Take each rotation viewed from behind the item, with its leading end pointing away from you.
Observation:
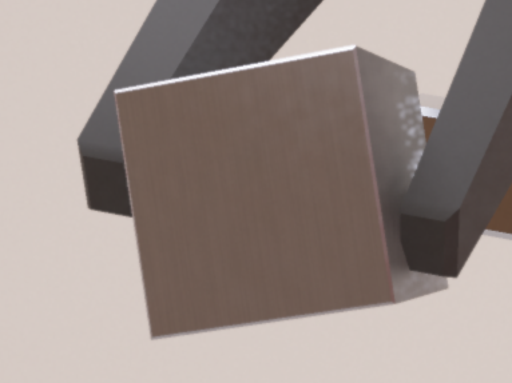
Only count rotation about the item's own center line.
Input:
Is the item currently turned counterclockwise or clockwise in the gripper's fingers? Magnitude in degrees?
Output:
clockwise, 19°
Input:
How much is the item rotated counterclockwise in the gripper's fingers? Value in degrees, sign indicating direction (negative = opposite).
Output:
-19
